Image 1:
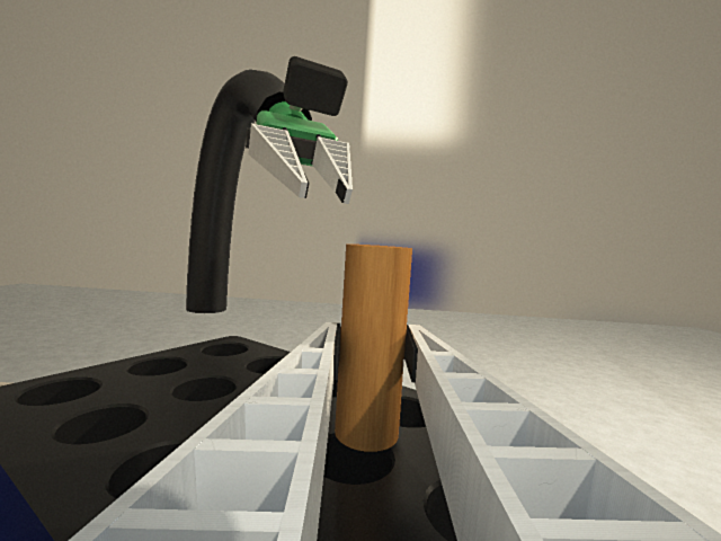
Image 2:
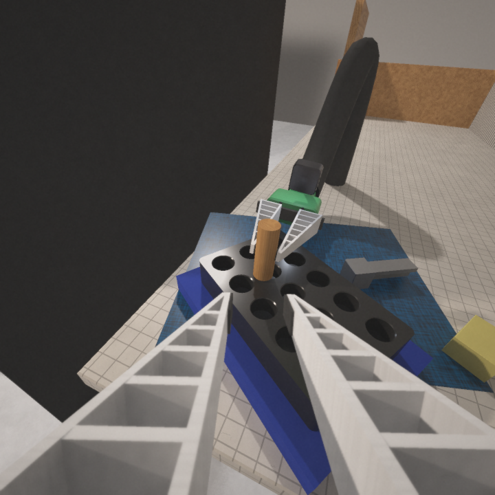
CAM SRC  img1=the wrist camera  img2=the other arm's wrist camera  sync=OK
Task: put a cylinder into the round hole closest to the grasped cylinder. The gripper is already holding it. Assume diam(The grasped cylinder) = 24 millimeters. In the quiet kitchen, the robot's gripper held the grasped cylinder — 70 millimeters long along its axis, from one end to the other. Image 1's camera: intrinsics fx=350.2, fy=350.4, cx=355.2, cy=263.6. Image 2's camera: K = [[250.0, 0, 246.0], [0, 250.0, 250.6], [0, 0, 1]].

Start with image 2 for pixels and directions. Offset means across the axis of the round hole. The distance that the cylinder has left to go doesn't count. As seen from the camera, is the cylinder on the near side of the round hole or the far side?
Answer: near
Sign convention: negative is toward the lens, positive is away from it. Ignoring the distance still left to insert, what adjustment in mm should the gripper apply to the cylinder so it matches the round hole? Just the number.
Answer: 10.3
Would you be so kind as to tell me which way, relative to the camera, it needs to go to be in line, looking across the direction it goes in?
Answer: Away from the camera
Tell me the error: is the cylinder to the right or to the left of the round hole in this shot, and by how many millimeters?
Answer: To the left, 7.8 millimeters
